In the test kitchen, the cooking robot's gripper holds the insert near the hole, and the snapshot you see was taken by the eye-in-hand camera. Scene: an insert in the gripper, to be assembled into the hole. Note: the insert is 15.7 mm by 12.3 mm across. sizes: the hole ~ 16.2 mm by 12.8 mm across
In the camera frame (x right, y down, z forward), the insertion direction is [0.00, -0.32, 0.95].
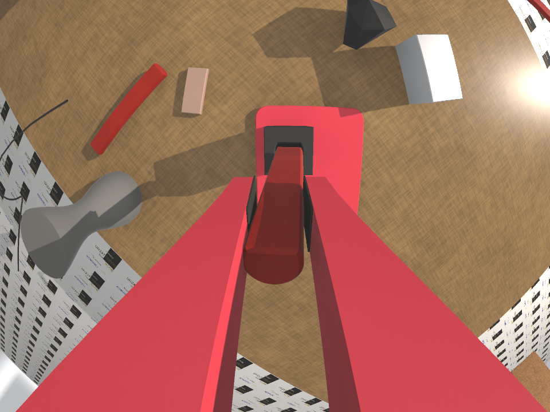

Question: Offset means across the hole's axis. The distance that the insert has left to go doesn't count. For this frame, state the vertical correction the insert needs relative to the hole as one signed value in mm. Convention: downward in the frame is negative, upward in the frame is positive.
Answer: +0.9 mm
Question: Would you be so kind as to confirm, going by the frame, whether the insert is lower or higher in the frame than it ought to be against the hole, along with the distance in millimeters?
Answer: Lower, 0.9 mm
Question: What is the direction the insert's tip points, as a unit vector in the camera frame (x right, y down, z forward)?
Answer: [0.08, -0.47, 0.88]
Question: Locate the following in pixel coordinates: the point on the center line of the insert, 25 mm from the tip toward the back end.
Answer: (286,168)
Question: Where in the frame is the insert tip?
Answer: (289,154)
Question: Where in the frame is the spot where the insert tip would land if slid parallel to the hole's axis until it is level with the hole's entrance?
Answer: (288,152)
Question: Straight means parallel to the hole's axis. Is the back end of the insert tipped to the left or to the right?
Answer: left
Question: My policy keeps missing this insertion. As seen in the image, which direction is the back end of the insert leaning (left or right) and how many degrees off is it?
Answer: Left, 5 degrees
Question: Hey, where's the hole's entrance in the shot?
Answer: (288,151)
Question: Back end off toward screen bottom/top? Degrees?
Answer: Toward screen bottom, 9°
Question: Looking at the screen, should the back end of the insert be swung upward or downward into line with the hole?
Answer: upward
